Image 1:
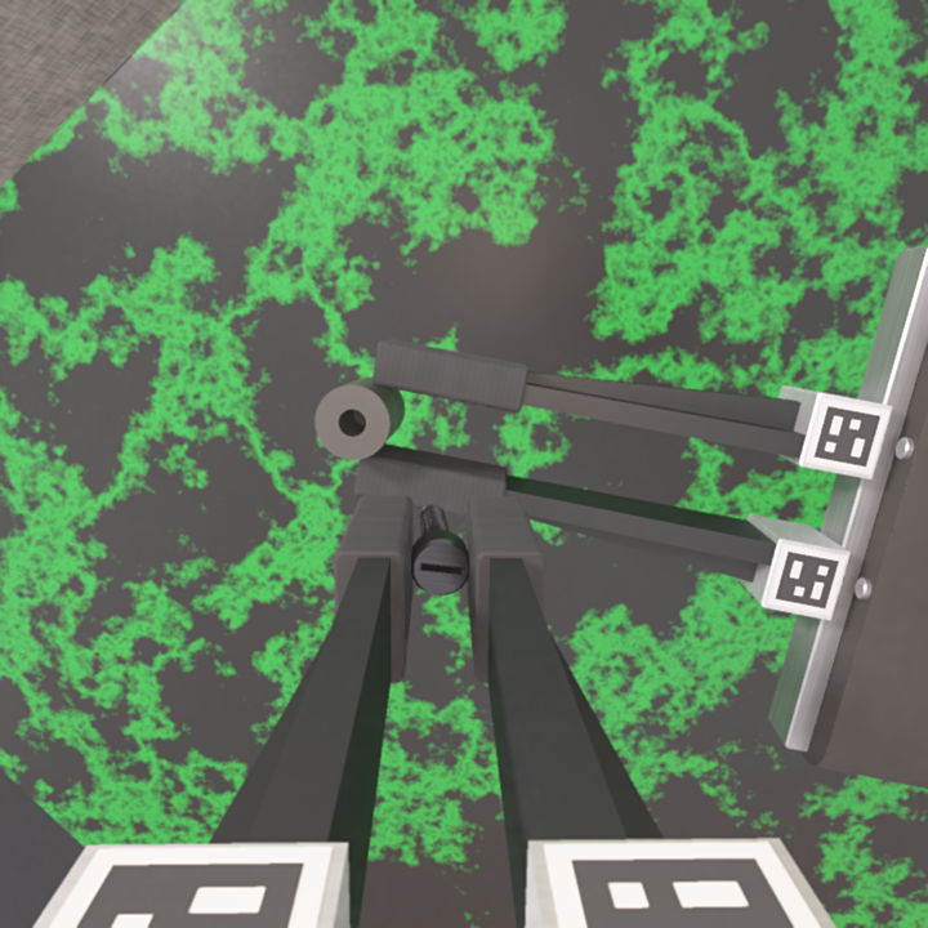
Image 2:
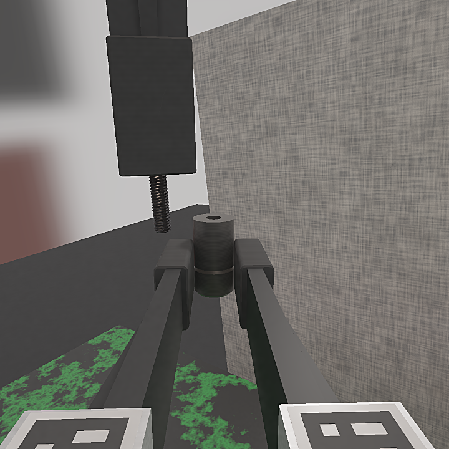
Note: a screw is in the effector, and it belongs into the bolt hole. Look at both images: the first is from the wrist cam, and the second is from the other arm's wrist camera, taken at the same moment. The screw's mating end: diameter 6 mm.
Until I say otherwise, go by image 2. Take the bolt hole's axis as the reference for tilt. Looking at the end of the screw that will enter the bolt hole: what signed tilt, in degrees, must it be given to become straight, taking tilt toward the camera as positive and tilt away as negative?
7.7°

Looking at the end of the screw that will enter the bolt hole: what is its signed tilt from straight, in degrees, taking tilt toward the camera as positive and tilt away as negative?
-7.7°

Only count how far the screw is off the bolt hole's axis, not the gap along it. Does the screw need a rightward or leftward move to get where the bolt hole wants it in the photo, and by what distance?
Rightward, 19.2 mm

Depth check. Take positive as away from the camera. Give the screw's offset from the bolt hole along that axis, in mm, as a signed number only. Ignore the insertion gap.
-20.4

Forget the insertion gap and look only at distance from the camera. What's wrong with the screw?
Too close to the camera.

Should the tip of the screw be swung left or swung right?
It should be swung left.
